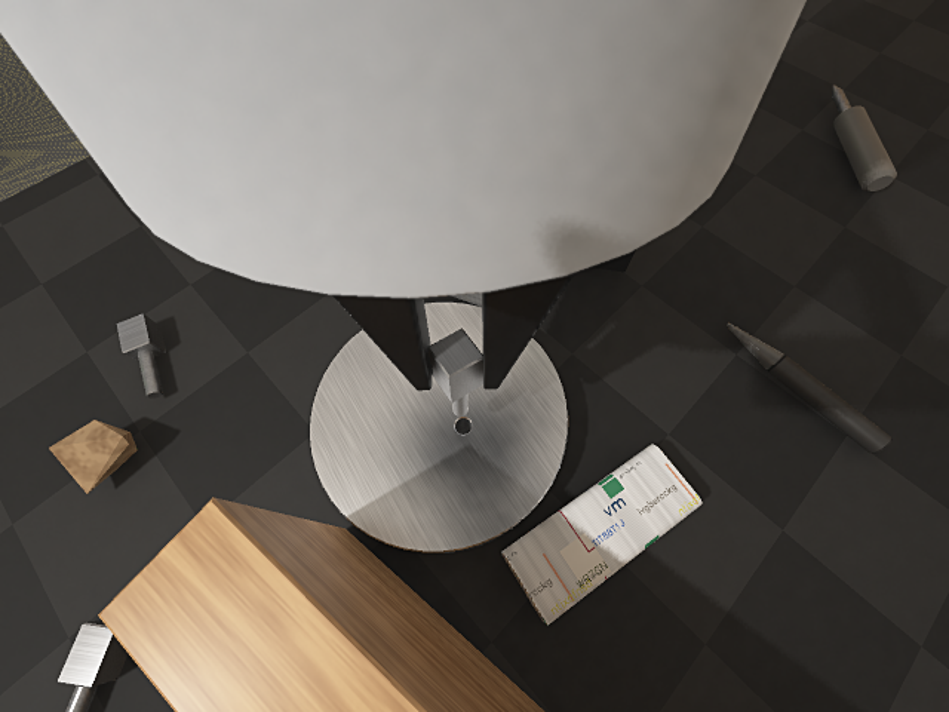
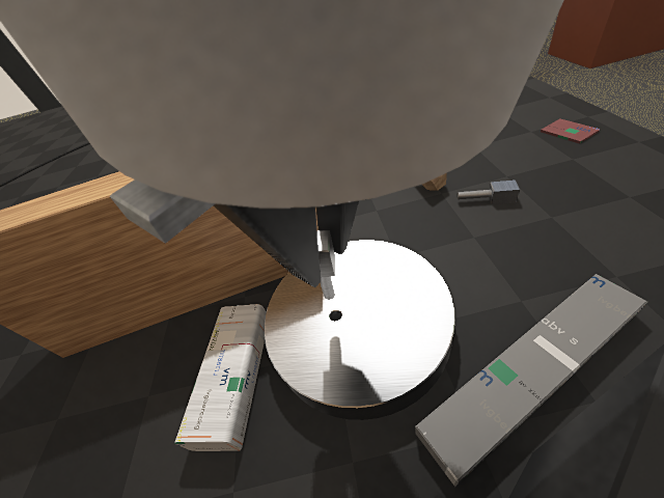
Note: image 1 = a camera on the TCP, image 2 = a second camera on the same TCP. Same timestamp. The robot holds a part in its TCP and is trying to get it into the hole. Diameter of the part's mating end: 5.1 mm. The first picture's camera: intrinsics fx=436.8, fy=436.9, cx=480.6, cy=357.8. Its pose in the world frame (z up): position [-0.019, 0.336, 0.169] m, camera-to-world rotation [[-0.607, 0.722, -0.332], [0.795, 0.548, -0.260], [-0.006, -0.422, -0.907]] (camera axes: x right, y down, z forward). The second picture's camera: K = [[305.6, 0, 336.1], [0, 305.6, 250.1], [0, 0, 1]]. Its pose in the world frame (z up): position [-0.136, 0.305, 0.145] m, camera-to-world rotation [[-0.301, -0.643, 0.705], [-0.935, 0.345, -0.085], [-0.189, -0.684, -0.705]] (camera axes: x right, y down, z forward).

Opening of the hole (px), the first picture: [463, 425]
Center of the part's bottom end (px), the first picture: [460, 409]
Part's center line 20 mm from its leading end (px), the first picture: [458, 381]
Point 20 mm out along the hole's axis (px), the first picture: [460, 408]
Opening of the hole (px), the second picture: [335, 315]
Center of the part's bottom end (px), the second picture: [329, 295]
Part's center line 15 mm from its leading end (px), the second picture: [324, 276]
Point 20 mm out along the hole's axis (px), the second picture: [327, 291]
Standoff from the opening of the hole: 17.2 mm
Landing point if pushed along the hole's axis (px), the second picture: [336, 315]
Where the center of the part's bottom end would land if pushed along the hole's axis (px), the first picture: [462, 424]

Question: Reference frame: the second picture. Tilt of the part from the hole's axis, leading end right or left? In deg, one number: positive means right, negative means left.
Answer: -2.4

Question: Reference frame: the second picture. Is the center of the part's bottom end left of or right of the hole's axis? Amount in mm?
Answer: 0.5 mm right

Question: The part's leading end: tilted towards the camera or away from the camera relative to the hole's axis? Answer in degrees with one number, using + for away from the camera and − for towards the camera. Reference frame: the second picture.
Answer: 4.3

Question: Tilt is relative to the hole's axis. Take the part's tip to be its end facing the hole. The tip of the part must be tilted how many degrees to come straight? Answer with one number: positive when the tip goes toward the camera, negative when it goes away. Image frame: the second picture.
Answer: +4.3°

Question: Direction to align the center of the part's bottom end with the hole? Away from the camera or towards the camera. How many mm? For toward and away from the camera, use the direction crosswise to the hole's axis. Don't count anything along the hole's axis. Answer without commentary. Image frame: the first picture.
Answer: 0.5 mm towards
